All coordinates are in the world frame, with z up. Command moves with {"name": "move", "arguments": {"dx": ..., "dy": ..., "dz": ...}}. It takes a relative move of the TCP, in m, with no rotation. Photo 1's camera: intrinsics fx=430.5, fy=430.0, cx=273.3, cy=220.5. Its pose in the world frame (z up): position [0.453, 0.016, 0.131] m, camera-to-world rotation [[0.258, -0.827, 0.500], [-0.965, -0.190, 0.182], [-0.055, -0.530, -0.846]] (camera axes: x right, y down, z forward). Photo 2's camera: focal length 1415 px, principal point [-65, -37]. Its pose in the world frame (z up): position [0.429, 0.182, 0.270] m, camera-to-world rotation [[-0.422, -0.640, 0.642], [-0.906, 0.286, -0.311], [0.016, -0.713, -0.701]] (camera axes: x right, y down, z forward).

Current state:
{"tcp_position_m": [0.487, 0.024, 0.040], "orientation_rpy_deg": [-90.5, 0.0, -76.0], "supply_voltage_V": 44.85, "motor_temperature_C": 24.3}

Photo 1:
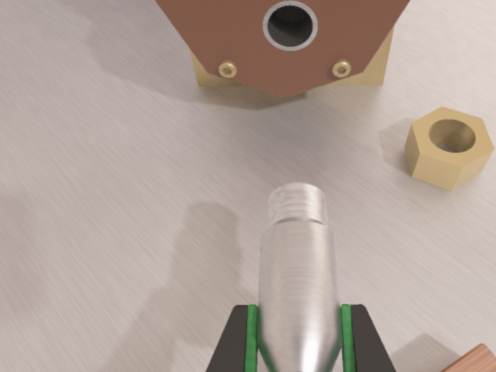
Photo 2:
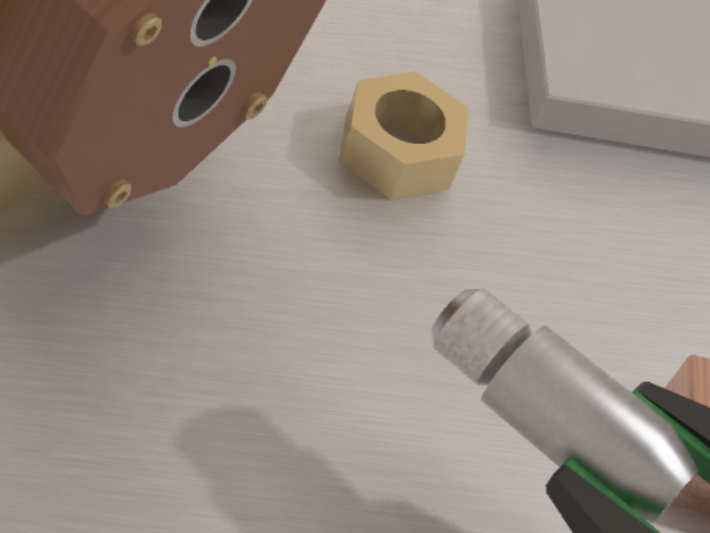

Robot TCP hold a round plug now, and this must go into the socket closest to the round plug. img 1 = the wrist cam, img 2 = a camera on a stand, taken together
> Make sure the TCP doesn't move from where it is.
{"name": "move", "arguments": {"dx": 0.000, "dy": 0.000, "dz": 0.000}}
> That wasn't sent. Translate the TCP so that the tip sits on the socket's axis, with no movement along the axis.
{"name": "move", "arguments": {"dx": -0.001, "dy": 0.004, "dz": 0.006}}
